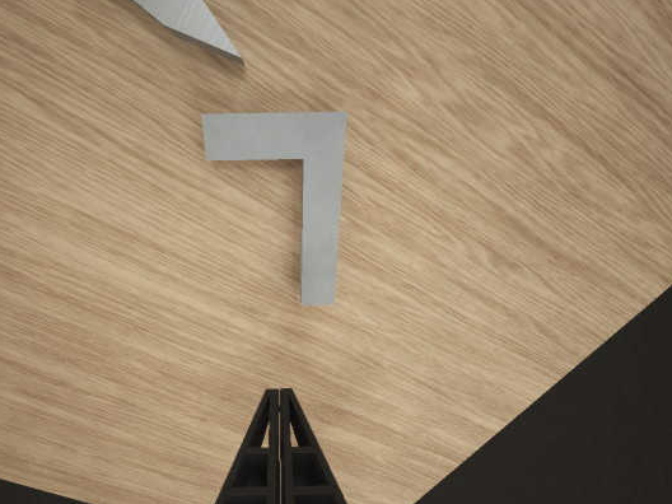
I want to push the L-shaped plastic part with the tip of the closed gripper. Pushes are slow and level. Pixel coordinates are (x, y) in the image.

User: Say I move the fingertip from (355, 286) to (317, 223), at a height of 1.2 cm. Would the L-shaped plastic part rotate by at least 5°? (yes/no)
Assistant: yes
